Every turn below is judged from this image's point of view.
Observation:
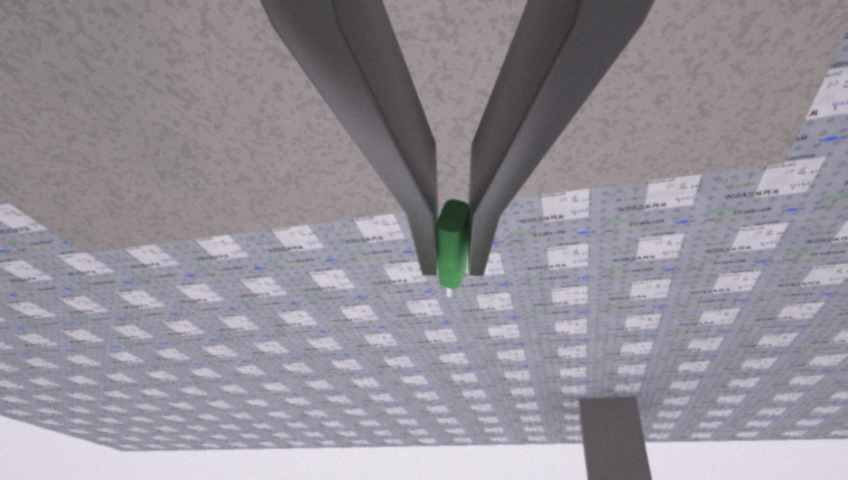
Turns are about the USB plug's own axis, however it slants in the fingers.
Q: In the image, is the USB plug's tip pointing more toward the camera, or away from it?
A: away

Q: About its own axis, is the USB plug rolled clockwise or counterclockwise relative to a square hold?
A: clockwise
